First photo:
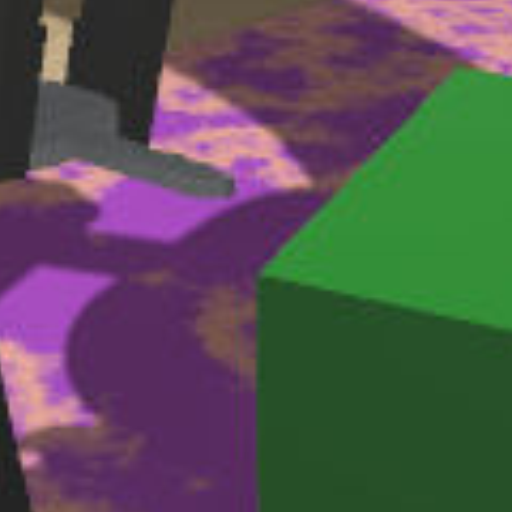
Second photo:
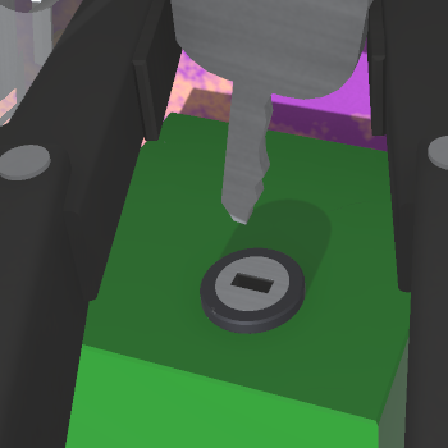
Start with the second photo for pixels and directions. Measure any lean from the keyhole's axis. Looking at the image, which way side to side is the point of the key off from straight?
Left
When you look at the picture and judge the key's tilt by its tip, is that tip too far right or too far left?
The tip is too far left.
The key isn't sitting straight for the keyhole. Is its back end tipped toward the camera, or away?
Toward
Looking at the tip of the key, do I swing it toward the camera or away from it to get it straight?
Toward
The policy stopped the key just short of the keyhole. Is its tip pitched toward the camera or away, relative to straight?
Its tip is pitched away from the camera.
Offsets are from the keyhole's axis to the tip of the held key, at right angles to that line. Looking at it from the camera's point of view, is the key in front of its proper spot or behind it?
front
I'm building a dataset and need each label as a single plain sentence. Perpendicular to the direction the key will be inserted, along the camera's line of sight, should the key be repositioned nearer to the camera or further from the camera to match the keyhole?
It should be repositioned further from the camera.
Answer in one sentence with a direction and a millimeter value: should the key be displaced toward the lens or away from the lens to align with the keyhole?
It should be displaced 6.3 mm away from the lens.
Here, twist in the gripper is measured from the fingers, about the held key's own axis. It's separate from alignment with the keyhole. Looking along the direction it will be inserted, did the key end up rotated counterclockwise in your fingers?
No
